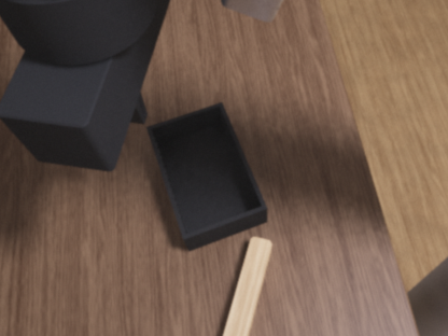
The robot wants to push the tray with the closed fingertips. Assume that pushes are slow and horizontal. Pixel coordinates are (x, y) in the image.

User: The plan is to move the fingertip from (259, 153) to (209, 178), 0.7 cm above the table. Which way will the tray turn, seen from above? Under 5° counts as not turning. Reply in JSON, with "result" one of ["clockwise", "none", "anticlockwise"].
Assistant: {"result": "none"}
